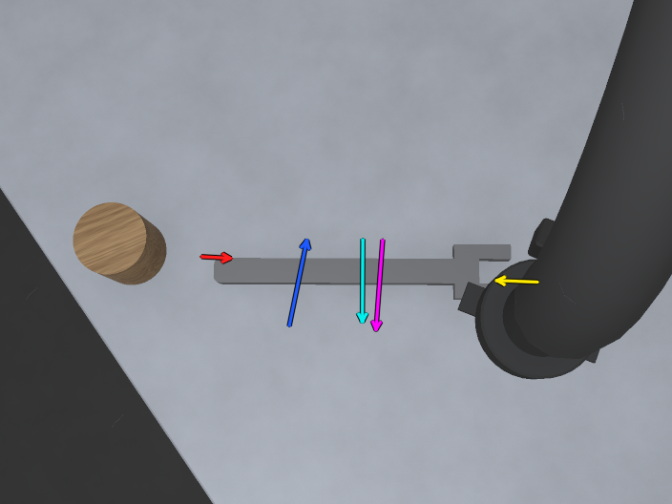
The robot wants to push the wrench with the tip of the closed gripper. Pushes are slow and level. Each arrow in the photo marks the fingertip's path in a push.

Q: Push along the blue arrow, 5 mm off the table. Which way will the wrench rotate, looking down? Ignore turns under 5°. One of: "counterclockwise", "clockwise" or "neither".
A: clockwise
